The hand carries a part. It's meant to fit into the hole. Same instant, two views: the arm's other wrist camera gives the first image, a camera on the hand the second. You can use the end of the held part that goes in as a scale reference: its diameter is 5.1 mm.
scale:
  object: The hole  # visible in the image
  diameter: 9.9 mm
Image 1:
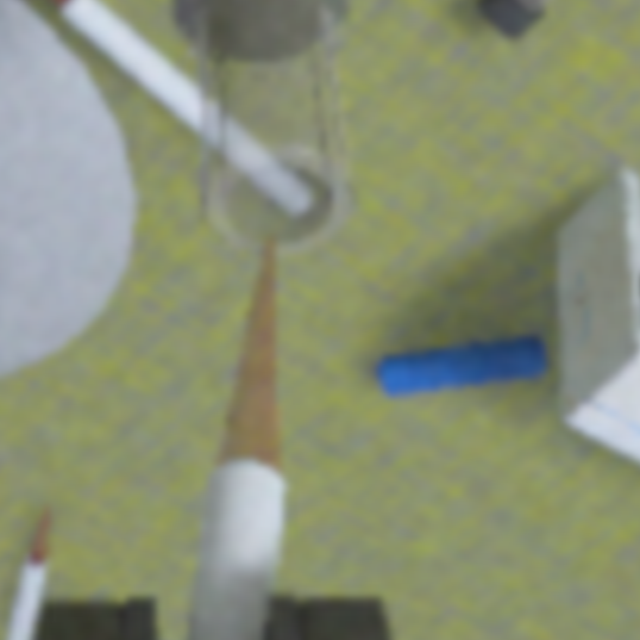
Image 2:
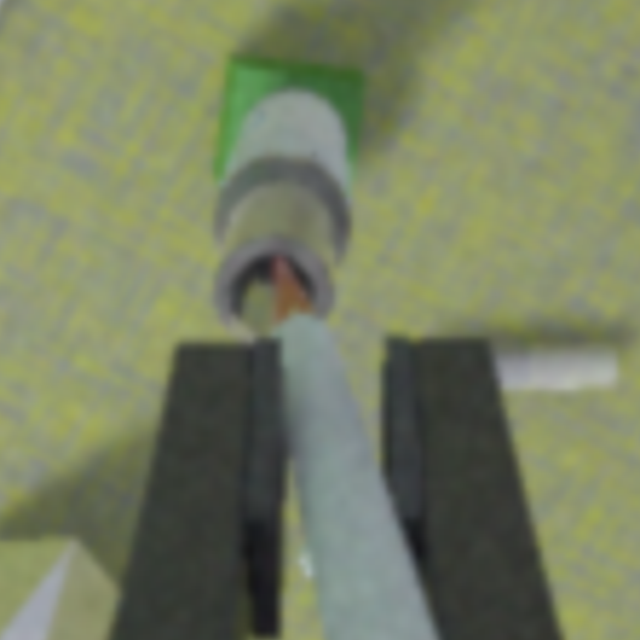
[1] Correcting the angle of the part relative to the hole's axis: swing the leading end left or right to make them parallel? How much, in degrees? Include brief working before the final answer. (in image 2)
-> Leading end at [278, 259]
50 mm back along its center line: [327, 442]
If it were straight, that would be at [255, 437]
The difference has a component of 72.4 px right
At about 13.19 px/mm, that's 72.4 / 13.19 = 5.5 mm
Its rear end leans asin(5.5 / 50) = 6° that way, so its leading end points left
So: Right, 6°
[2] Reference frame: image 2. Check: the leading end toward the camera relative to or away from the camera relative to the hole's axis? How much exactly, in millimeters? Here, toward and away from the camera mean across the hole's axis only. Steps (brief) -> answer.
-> Image 2: leading end at [278, 259], hole at [272, 295]
Image 1: leading end at [269, 241], hole at [278, 205]
Let g be the gap along the axis, d the offset away from image 2's camera, and s the offset to the right in image 2
s ≈ 0.1 mm
In image 2 it looks -4.1 mm out along the axis: 0.3 g + 0.96 d = -4.1
In image 1 it looks 3.2 mm out along the axis: 0.67 g - 0.72 d - 0.17 s = 3.2
Solving: g = 0.2 mm, d = -4.3 mm
So: Toward, 4.3 mm
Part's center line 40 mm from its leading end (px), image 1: [232, 607]
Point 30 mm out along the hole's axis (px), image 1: [297, 469]
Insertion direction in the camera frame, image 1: [0.03, -0.78, 0.63]
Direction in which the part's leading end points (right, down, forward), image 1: [0.14, -0.77, 0.63]
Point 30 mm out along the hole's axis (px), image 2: [259, 393]
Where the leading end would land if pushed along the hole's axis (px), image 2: [278, 259]
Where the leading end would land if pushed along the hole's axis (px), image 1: [269, 239]
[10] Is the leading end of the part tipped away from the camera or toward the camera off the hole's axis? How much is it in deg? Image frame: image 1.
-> Away, 1°
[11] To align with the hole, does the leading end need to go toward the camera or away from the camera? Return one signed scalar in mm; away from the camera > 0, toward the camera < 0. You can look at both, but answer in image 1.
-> -4.2
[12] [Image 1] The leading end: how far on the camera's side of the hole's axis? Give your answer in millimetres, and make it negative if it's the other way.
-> -4.2
